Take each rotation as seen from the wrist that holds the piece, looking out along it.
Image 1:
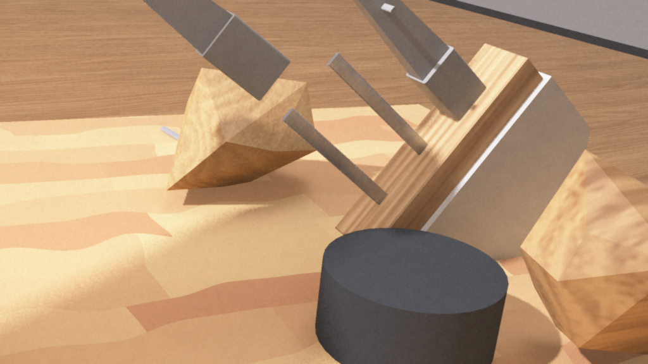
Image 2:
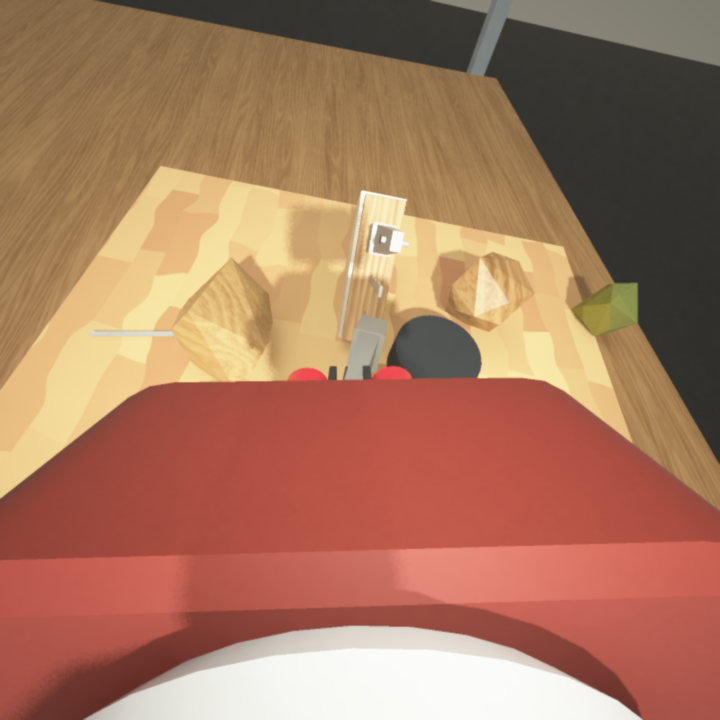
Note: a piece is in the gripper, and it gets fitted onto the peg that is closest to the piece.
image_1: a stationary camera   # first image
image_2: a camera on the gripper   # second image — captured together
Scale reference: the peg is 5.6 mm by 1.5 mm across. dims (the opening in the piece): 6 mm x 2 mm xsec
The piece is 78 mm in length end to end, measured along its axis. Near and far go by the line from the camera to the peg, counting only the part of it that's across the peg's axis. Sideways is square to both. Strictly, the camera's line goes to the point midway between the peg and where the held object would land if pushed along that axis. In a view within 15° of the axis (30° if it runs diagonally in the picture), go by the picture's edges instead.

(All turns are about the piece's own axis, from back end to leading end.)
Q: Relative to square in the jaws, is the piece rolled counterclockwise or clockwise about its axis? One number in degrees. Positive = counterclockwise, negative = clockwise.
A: -12
